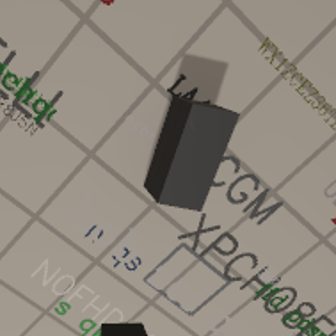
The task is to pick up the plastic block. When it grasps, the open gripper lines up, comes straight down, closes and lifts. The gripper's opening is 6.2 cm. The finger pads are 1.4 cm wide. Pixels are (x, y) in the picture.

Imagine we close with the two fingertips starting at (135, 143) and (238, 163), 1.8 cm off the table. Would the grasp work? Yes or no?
Yes
